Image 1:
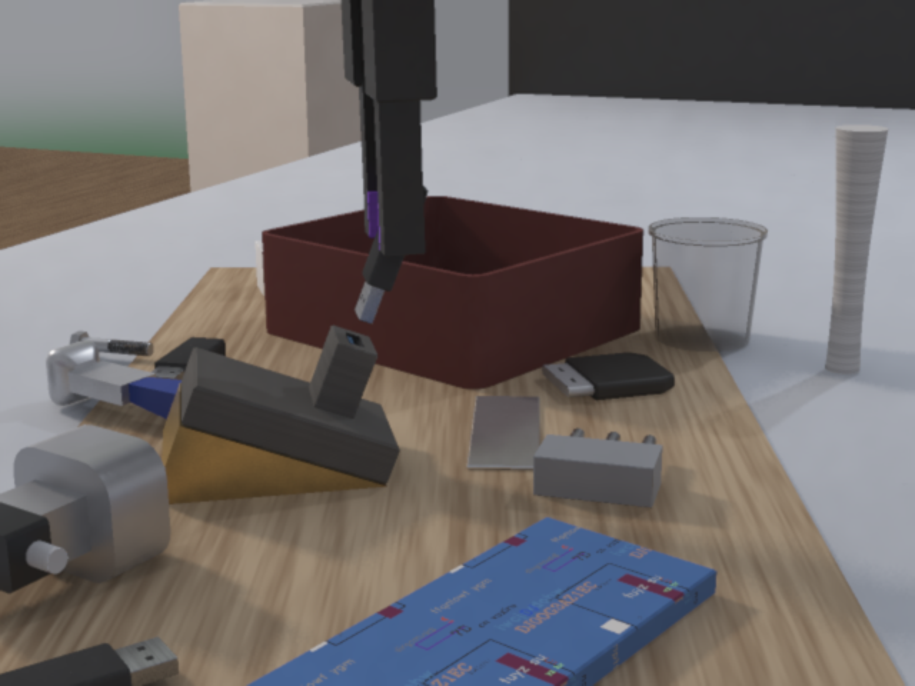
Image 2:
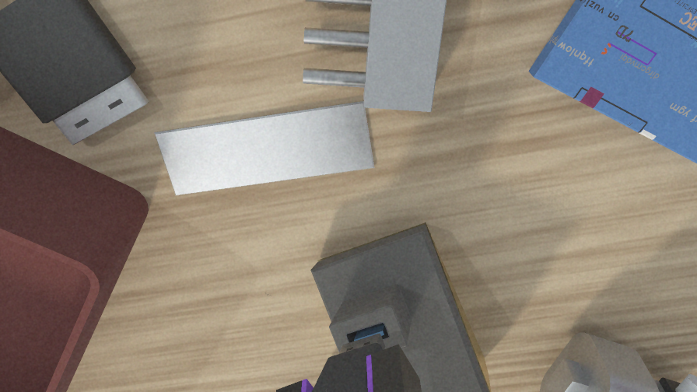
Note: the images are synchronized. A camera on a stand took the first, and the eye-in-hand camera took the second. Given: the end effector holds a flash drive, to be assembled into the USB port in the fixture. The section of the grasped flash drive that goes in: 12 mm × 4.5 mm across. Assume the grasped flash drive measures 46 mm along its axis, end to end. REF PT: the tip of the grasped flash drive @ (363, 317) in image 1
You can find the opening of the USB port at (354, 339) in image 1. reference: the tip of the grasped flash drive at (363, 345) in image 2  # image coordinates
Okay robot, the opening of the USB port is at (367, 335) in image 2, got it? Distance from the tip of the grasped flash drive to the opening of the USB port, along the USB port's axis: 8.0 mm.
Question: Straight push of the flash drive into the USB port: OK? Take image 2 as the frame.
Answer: Yes. It's lined up and straight, so slide it straight in.

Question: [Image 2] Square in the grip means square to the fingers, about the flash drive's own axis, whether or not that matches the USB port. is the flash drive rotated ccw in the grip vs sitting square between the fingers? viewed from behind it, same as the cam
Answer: no
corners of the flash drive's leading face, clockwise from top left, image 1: (354, 310), (367, 314), (372, 324), (359, 320)
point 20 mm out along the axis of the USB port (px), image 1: (376, 282)
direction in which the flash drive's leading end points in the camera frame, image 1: [-0.36, 0.91, 0.20]
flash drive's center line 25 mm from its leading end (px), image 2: (350, 384)
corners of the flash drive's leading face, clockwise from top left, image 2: (342, 344), (380, 332), (385, 346), (348, 358)
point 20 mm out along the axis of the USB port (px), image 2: (357, 362)
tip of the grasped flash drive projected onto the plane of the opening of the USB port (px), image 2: (367, 335)
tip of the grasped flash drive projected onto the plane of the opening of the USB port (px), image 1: (354, 339)
